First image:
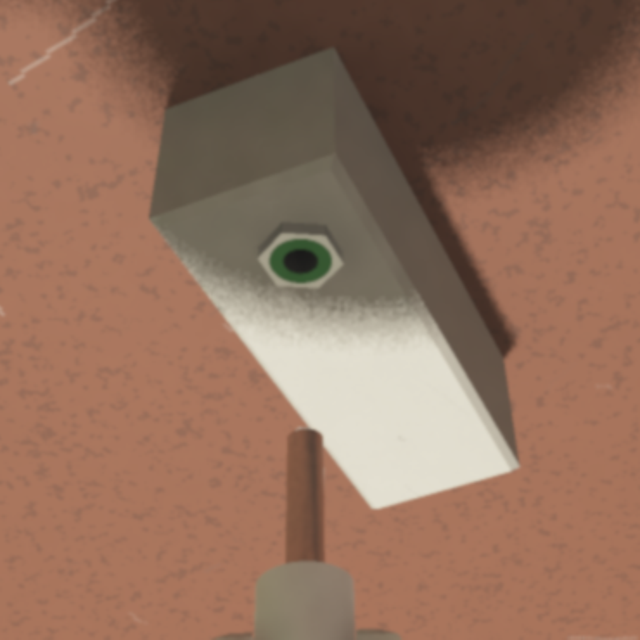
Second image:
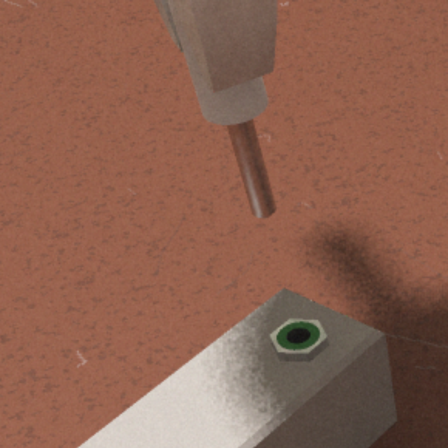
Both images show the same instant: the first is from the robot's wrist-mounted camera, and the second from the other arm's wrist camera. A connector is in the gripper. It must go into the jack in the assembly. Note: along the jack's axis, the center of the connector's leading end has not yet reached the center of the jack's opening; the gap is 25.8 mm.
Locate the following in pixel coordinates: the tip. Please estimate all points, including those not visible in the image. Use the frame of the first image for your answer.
(305, 434)
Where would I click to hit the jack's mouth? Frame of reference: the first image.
(300, 261)
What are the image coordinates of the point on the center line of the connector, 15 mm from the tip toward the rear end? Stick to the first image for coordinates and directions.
(305, 558)
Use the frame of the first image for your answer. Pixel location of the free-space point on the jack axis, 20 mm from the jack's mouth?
(298, 386)
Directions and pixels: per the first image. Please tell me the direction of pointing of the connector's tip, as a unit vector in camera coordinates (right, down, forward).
[-0.07, -0.71, 0.70]
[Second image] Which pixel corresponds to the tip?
(265, 213)
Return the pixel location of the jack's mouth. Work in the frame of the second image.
(298, 335)
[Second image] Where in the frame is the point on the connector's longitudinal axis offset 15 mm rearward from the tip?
(240, 125)
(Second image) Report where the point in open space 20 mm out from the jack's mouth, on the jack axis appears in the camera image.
(277, 239)
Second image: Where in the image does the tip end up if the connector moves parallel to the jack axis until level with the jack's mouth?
(293, 340)
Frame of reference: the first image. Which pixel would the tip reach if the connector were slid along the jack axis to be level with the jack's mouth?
(306, 268)
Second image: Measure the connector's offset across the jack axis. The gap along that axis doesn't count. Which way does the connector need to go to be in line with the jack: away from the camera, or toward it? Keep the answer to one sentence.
It needs to go away from the camera.
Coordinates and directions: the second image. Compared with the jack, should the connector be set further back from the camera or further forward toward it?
Further back
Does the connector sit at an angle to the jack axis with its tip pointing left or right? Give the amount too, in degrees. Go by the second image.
right, 3 degrees
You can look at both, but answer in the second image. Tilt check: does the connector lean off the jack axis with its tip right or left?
right
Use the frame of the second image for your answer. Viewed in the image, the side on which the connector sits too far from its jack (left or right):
Left
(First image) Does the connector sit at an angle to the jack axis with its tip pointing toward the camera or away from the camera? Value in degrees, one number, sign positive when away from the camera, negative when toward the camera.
-3
